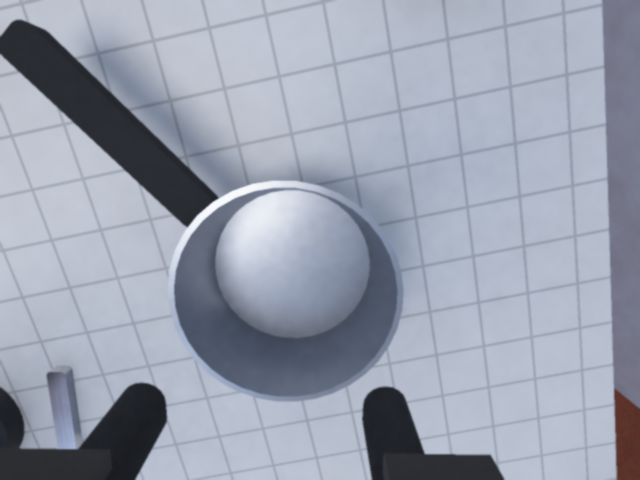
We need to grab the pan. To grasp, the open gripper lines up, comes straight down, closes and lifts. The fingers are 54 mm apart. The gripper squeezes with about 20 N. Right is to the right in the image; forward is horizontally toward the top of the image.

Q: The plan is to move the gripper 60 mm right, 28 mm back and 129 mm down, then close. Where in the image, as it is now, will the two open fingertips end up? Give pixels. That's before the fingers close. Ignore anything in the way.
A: [347, 308] and [433, 310]

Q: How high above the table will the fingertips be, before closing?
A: 47 mm

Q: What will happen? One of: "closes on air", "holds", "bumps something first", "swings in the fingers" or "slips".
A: swings in the fingers
